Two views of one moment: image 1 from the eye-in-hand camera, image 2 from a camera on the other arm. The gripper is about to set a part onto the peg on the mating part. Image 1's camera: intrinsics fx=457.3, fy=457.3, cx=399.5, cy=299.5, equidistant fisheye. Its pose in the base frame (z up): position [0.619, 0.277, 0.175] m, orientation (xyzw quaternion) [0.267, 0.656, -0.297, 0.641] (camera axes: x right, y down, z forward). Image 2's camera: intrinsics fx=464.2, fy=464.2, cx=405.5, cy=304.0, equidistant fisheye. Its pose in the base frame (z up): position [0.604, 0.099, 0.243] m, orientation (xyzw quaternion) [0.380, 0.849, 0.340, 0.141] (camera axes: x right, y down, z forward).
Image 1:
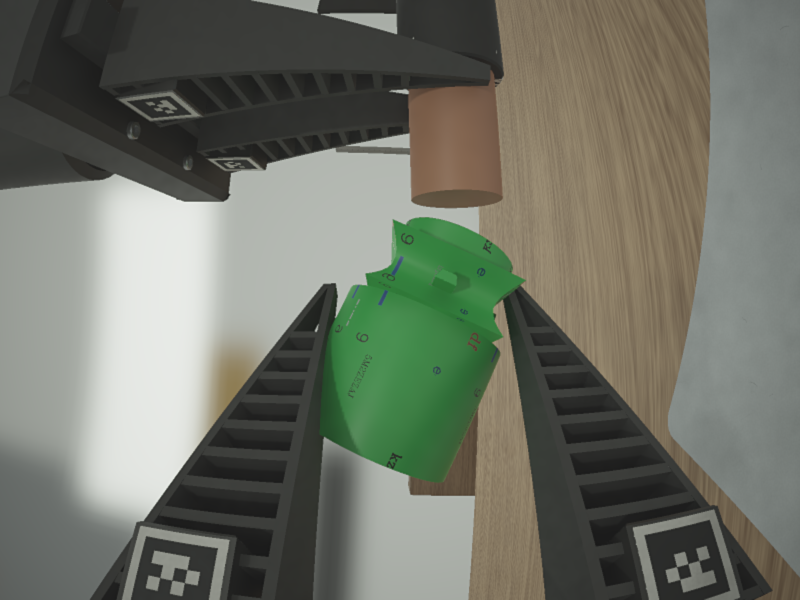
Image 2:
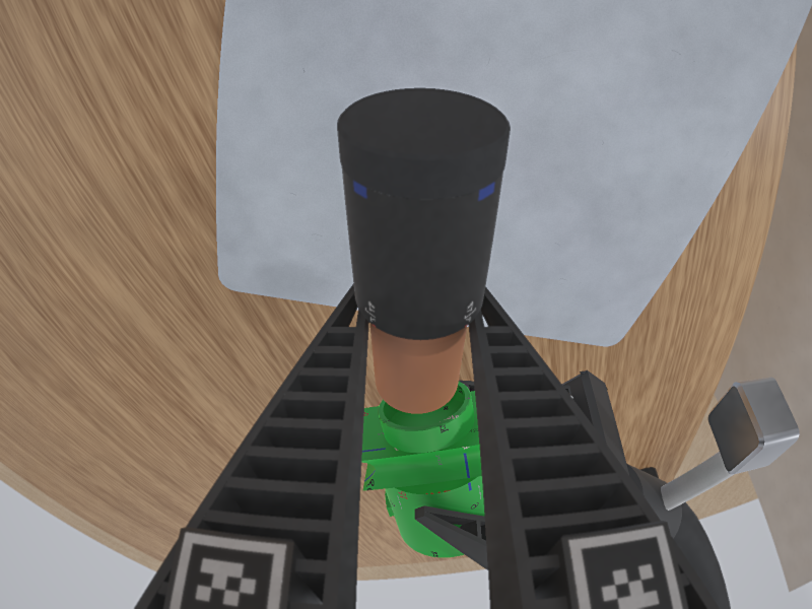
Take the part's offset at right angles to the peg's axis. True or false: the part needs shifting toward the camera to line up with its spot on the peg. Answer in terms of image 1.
False
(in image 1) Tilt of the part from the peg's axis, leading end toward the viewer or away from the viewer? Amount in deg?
away, 16 deg
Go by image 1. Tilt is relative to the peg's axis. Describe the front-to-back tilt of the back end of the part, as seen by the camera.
Leaning toward the camera
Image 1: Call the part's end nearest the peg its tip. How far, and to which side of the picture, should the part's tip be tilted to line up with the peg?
24° to the left
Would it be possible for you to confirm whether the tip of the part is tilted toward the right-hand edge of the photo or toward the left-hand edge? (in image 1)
It is tilted toward the right-hand edge.
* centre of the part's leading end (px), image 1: (458, 248)
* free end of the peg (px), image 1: (456, 199)
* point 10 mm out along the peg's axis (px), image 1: (458, 237)
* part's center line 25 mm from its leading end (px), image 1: (418, 338)
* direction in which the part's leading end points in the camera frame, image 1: [0.42, -0.89, 0.19]
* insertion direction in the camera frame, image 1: [-0.02, -1.00, -0.01]
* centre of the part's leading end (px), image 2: (423, 401)
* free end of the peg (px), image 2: (416, 377)
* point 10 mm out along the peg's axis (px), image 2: (416, 395)
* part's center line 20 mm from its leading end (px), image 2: (435, 450)
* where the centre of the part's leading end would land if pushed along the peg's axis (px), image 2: (425, 378)
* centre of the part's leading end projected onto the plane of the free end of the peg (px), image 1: (457, 197)
